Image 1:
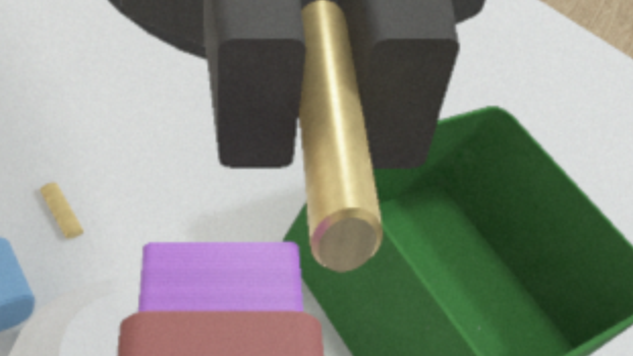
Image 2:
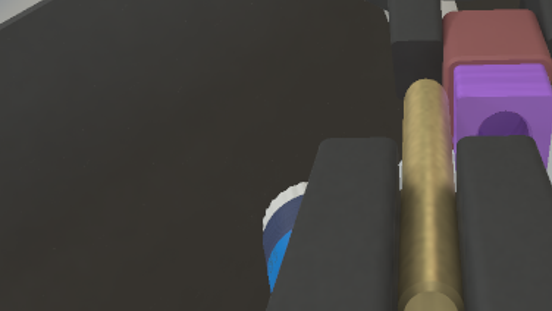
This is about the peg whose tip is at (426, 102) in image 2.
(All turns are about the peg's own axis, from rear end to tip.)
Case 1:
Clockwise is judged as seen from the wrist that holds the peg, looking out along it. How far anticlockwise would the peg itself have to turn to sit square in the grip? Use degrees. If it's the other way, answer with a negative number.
0
